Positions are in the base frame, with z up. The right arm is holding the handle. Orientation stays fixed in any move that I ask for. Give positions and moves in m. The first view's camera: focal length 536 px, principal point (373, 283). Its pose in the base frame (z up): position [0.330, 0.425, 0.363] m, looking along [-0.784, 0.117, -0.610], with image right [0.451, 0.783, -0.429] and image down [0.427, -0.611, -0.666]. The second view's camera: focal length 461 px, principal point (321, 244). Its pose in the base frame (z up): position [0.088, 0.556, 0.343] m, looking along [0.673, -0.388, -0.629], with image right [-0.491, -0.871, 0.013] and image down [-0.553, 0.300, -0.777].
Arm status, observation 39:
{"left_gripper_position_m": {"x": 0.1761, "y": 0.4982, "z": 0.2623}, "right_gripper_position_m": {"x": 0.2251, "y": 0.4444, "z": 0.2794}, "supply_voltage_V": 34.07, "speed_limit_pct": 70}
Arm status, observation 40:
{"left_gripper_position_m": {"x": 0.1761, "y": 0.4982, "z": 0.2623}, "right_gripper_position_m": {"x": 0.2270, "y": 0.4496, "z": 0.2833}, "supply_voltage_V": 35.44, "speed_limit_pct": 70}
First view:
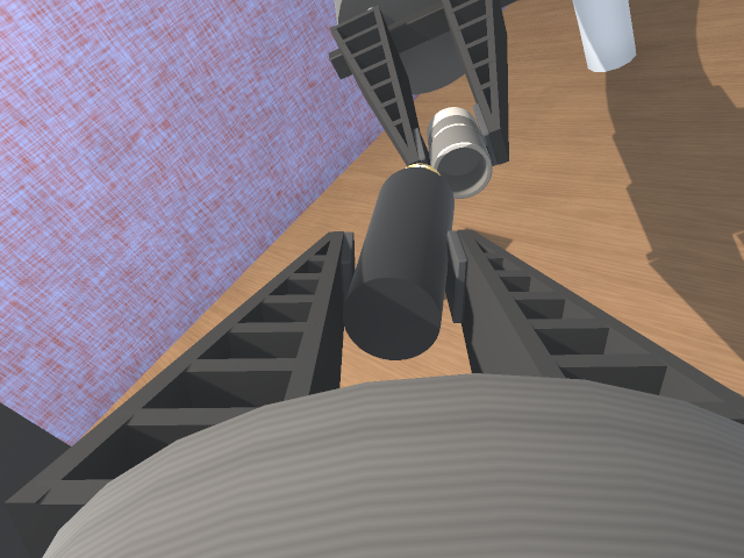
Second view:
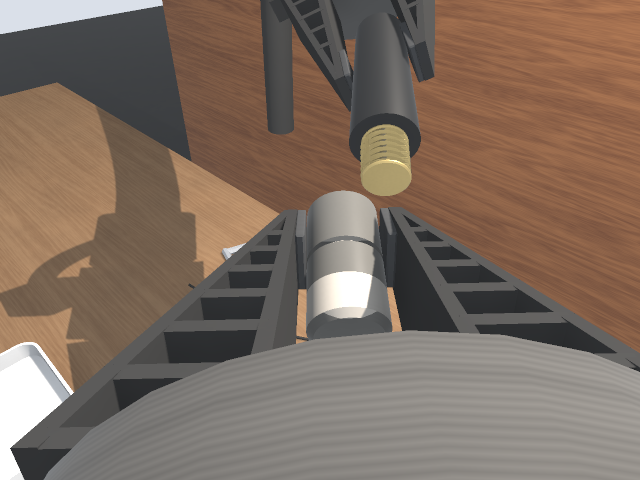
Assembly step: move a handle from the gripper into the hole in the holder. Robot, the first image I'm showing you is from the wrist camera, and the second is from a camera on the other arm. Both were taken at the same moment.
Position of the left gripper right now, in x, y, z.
{"x": 0.1761, "y": 0.4982, "z": 0.2623}
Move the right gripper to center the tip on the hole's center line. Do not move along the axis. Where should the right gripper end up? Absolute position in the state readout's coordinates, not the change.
{"x": 0.2343, "y": 0.4614, "z": 0.2777}
